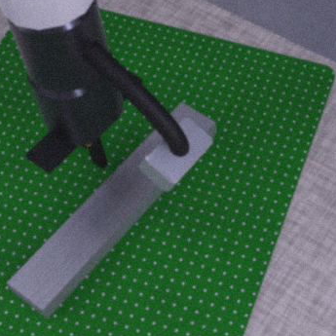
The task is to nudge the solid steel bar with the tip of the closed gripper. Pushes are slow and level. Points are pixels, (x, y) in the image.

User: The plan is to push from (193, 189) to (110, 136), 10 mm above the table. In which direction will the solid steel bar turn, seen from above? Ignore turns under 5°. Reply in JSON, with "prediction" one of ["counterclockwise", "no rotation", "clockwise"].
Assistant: {"prediction": "counterclockwise"}
